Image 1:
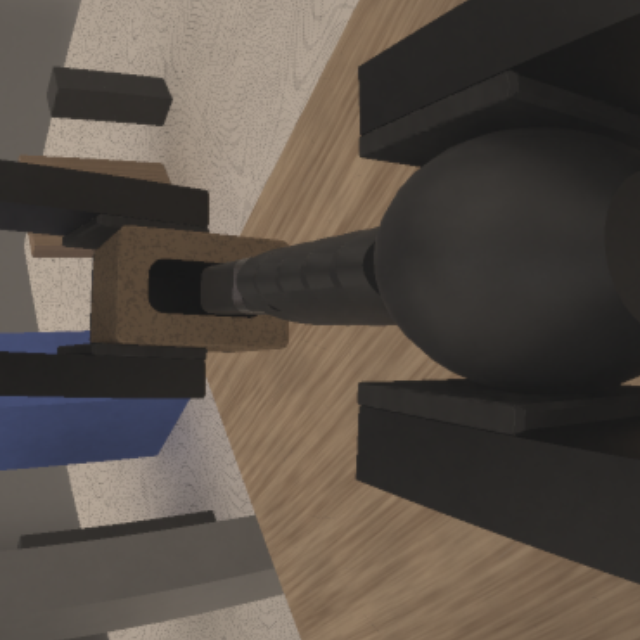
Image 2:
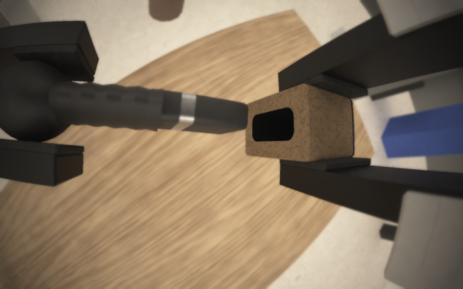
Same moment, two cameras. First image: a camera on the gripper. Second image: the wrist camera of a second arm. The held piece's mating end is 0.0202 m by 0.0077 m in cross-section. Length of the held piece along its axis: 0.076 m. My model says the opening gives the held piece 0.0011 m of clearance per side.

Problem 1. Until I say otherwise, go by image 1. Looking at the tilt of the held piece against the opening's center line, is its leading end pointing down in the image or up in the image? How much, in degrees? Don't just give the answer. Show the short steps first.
Leading end at (255, 291)
50 mm back along its center line: (454, 272)
If it were straight, that would be at (455, 238)
The difference has a component of 32.3 px down in the image
At about 9.76 px/mm, that's 32.3 / 9.76 = 3.3 mm
Its back end leans asin(3.3 / 50) = 4° that way, so its leading end points up in the image
=> 4 deg up

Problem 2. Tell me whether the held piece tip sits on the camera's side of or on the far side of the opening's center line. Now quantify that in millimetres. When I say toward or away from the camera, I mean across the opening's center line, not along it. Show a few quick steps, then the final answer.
Image 1: leading end at (255, 291), opening at (207, 288)
Image 2: leading end at (232, 120), opening at (270, 126)
Let g be the gap along the axis, d the offset away from image 1's camera, and s the offset downward in image 1
s ≈ 2.9 mm
In image 1 it looks 7.4 mm out along the axis: 0.37 g + 0.93 d - 0.03 s = 7.4
In image 2 it looks 11.7 mm out along the axis: 0.8 g + 0.54 d + 0.26 s = 11.7
Solving: g = 11.3 mm, d = 3.6 mm
=> 3.6 mm to the far side

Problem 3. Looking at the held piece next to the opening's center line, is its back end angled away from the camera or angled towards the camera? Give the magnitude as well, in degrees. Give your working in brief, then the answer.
If it were straight, the held piece would be seen about 25° from end-on
It's seen about 24° from end-on
Its back end leans 25 - 24 = 1° towards the camera, so its leading end points away from the camera
=> 1 deg towards

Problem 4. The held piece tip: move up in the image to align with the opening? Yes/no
Yes
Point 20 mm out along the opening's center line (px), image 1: (253, 273)
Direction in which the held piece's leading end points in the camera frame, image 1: [-0.34, 0.01, 0.94]
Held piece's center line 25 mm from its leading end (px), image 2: (151, 111)
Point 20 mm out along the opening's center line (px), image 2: (210, 122)
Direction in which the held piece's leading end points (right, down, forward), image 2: [0.90, 0.07, 0.42]
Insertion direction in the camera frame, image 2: [0.91, 0.00, 0.42]
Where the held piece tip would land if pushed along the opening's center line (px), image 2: (262, 122)
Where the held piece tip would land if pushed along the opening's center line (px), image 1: (230, 298)

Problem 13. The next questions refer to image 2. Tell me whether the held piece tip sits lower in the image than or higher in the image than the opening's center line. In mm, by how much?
1.0 mm higher
